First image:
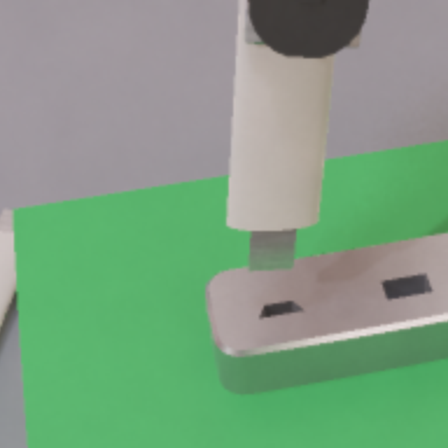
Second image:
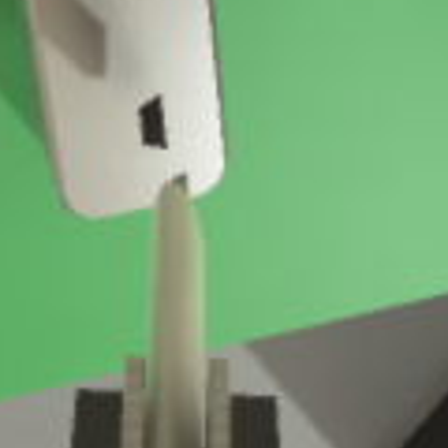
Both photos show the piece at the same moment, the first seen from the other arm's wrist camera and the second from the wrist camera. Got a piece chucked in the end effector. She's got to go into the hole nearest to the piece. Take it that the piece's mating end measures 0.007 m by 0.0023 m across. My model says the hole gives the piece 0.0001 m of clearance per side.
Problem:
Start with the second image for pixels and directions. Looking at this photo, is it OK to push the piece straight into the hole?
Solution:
No. Swing the piece's rear end 12° right and 11° farther from the camera, pivoting on its tip. Move the piece 1 mm closer to the camera. Then slide it straight in.
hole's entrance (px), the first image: (280, 308)
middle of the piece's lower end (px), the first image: (269, 266)
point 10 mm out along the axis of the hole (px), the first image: (278, 268)
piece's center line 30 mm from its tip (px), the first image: (283, 89)
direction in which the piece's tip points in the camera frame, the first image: [-0.05, 0.87, 0.49]
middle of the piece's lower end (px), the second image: (179, 200)
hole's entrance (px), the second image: (152, 124)
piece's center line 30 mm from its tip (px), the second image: (174, 386)
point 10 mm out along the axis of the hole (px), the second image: (175, 184)
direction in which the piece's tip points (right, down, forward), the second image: [-0.01, -0.48, 0.88]
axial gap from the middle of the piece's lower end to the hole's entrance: 11 mm
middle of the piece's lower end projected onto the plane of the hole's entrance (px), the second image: (153, 135)
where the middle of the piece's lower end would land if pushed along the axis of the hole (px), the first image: (271, 310)
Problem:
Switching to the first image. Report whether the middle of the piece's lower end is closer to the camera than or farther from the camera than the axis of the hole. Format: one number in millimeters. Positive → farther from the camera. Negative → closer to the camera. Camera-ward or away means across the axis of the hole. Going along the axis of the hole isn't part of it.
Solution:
0
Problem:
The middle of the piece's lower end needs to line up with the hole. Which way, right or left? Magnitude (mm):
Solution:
right, 1 mm
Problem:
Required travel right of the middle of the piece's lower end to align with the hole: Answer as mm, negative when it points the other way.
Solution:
1
